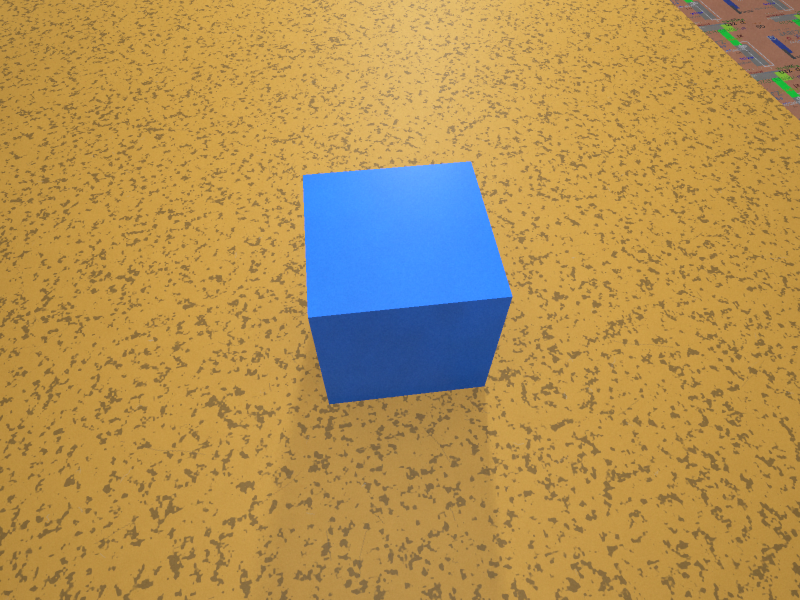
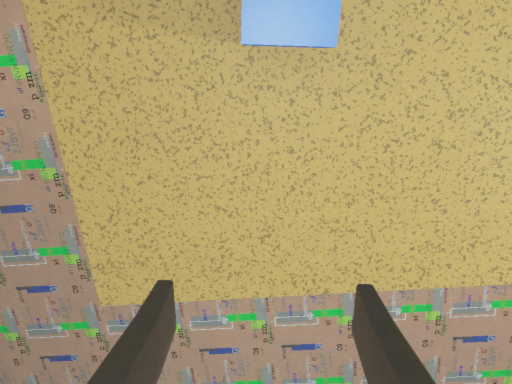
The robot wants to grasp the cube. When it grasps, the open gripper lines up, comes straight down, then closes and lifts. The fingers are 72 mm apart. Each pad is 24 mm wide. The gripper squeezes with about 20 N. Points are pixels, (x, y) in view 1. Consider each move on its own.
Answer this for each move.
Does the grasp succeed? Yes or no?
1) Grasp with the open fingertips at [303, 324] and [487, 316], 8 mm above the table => Yes
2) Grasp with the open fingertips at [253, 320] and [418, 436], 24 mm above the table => No
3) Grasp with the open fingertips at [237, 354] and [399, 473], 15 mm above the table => No
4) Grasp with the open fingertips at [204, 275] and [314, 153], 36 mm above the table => No
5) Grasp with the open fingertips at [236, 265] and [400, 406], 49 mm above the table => No
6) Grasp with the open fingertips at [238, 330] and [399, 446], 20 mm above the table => No
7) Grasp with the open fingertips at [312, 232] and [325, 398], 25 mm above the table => Yes
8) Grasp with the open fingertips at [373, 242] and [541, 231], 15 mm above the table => No
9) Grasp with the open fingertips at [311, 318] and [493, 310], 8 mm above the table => Yes
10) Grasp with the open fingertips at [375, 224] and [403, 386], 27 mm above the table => Yes
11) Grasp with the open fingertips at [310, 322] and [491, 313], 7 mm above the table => Yes
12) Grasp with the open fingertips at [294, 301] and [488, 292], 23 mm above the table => Yes
